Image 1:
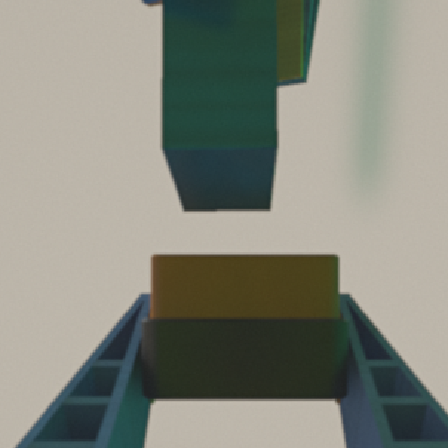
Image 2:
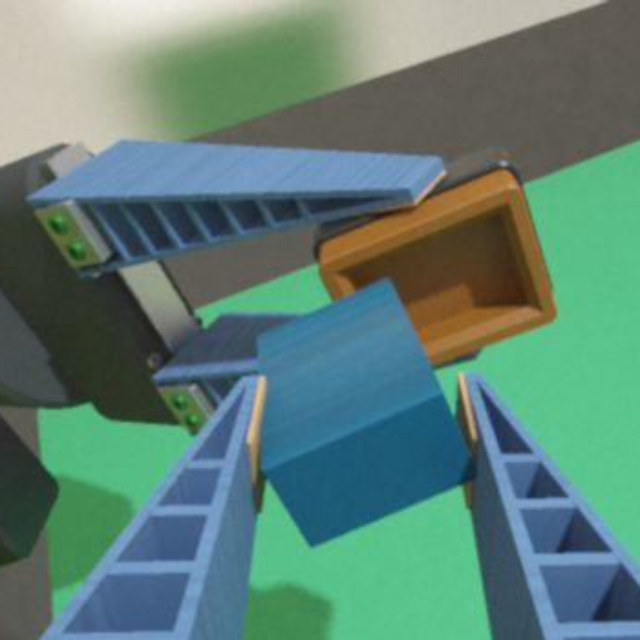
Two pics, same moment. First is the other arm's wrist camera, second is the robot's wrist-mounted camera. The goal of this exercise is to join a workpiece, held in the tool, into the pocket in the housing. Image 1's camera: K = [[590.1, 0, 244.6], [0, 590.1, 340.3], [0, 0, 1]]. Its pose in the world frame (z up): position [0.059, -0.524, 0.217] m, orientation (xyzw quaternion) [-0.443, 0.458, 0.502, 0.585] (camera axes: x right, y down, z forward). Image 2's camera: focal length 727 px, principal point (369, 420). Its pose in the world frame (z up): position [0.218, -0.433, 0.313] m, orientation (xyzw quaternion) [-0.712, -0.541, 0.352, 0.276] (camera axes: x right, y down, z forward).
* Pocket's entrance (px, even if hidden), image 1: (245, 265)
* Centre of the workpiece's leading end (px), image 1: (224, 185)
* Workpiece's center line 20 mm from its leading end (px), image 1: (223, 68)
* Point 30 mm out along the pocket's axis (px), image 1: (245, 112)
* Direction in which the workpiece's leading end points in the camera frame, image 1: [0.01, 0.99, -0.10]
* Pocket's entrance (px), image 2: (440, 293)
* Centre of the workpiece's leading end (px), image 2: (339, 341)
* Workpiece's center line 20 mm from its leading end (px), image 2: (351, 390)
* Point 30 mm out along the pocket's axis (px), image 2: (457, 367)
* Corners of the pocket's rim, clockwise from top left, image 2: (345, 277), (501, 215), (532, 309), (386, 363)
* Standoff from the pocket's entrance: 11.1 mm
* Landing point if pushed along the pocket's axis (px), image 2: (340, 316)
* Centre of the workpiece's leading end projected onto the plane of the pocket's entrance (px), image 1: (224, 253)
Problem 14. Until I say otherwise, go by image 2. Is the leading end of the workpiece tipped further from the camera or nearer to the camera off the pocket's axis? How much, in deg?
3° further
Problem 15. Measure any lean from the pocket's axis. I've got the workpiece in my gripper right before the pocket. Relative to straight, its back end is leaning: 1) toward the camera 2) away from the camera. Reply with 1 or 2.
1
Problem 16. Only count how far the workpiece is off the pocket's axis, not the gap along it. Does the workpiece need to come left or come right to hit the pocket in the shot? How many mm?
Right, 21.1 mm
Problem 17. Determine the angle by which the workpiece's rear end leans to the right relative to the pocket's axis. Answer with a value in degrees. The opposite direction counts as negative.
8
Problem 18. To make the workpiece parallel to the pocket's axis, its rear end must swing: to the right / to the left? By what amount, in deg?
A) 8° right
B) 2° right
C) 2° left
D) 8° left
D
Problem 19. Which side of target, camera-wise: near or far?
Far.
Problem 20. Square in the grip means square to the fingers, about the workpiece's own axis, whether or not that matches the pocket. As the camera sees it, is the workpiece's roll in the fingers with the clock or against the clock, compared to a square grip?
against the clock
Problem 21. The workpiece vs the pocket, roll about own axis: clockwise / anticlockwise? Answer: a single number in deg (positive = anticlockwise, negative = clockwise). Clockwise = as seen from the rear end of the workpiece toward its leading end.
0
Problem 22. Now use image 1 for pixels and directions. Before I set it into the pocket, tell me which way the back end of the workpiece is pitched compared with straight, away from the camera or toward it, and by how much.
Away from the camera by 8°
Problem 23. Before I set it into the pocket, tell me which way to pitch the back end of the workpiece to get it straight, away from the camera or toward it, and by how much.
Toward the camera by 8°
